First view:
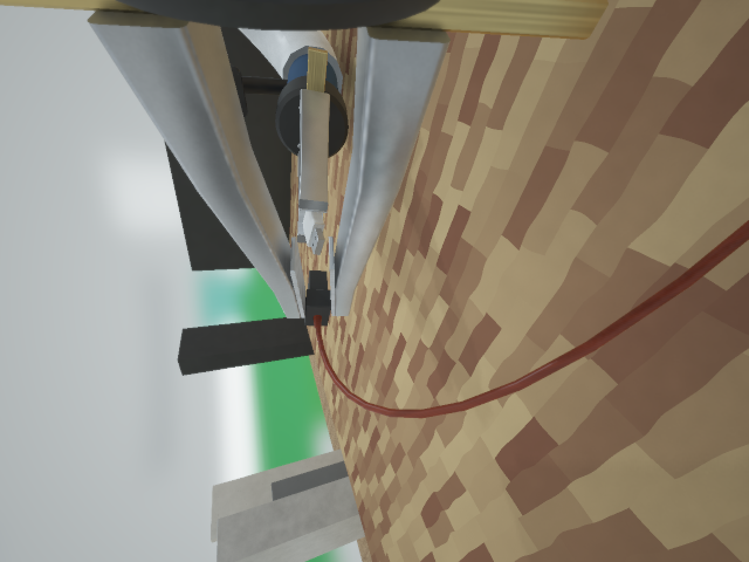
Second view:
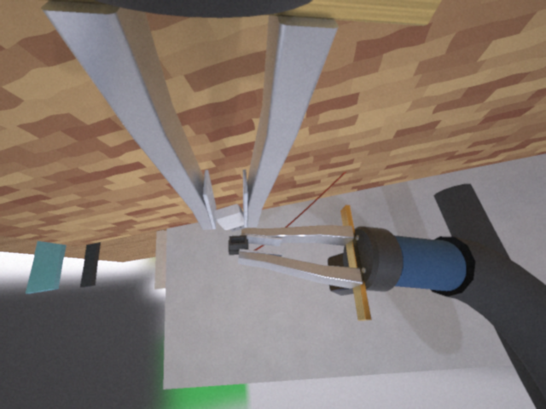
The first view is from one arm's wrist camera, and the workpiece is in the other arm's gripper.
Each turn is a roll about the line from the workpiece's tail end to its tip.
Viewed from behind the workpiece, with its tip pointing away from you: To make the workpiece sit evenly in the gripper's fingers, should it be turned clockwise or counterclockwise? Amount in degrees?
Clockwise, 12°
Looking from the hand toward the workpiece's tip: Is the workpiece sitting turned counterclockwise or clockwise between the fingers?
Counterclockwise
